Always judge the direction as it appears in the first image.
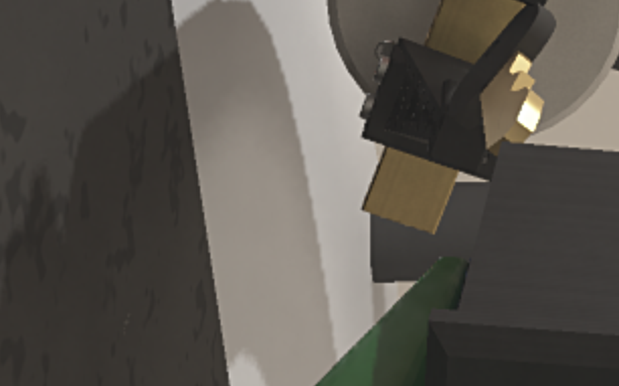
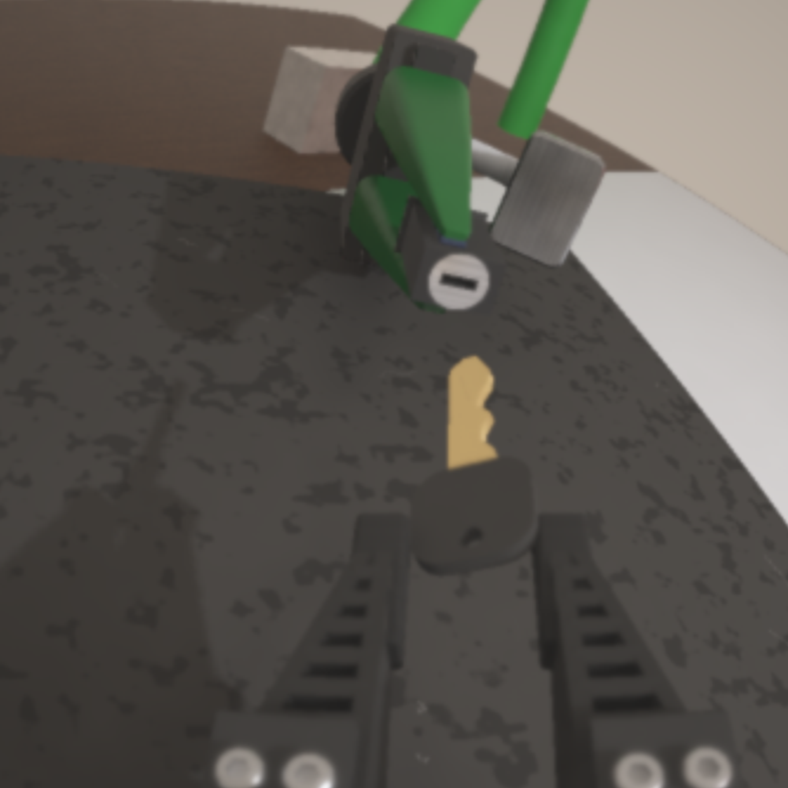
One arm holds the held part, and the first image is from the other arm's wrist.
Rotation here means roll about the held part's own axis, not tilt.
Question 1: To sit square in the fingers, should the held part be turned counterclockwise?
Yes

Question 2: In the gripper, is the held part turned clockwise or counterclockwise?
Clockwise

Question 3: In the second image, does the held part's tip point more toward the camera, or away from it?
Away
